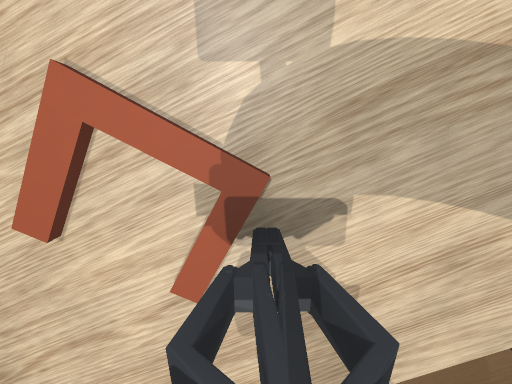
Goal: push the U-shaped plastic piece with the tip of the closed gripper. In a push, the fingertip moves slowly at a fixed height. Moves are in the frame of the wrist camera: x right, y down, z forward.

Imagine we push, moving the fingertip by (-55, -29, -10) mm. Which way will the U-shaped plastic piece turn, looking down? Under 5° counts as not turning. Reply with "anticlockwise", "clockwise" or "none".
none

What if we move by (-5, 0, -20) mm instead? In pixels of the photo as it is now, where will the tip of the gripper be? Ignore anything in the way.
(259, 250)
